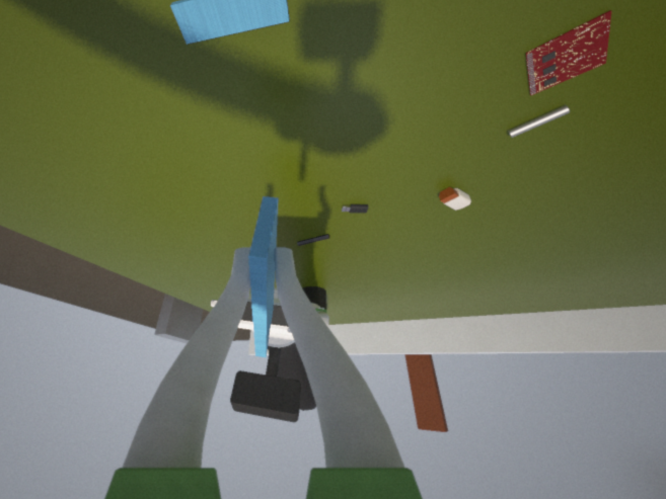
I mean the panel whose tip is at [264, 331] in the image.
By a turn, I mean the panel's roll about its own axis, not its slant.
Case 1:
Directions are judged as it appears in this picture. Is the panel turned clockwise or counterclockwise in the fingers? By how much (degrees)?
9° clockwise

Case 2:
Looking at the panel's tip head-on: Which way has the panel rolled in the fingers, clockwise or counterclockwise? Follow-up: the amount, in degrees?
9° counterclockwise
